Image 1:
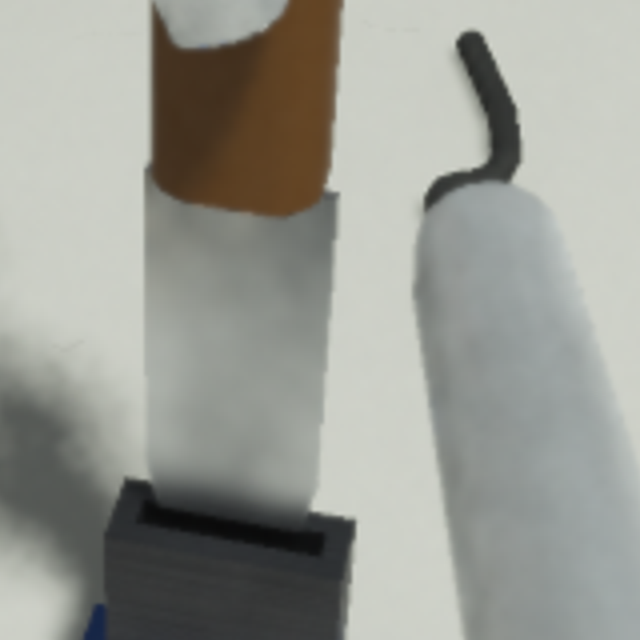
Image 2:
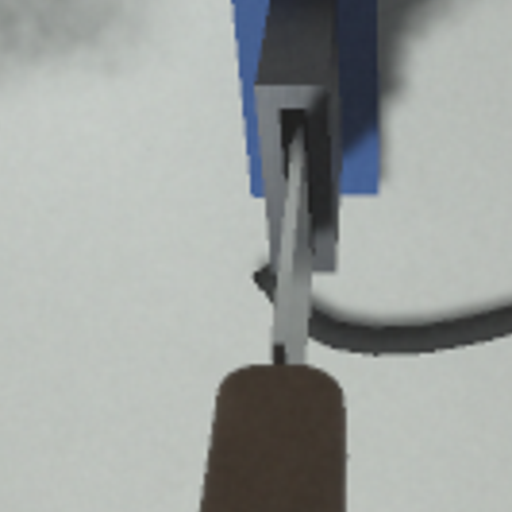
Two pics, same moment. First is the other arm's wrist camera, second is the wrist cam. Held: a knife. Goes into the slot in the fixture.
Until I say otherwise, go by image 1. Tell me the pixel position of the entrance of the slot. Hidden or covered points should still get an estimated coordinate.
[231, 528]

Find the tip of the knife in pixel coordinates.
[230, 517]

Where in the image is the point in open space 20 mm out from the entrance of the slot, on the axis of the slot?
[235, 414]

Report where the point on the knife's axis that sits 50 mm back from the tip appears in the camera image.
[240, 202]

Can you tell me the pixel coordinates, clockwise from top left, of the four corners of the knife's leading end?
[160, 501], [302, 527], [300, 532], [158, 506]

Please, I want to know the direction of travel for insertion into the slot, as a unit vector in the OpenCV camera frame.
[-0.04, 0.77, 0.64]

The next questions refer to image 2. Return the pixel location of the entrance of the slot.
[297, 185]

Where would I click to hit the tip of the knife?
[304, 185]

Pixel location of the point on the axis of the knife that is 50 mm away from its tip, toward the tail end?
[286, 402]

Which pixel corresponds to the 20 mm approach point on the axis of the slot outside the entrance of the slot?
[290, 260]

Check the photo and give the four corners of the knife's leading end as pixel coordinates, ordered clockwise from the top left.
[298, 126], [303, 126], [310, 239], [305, 239]

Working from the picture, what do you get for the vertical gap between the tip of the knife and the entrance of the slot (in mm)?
0.8 mm

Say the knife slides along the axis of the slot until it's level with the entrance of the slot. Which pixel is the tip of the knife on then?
[304, 182]

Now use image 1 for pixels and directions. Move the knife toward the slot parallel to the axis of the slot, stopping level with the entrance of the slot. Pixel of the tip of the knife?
[230, 521]

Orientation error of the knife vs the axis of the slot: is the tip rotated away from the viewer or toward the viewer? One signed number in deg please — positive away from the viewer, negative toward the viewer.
0

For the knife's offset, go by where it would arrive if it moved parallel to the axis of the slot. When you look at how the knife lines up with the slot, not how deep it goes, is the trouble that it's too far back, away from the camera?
Yes

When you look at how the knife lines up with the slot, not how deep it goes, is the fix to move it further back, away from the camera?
No
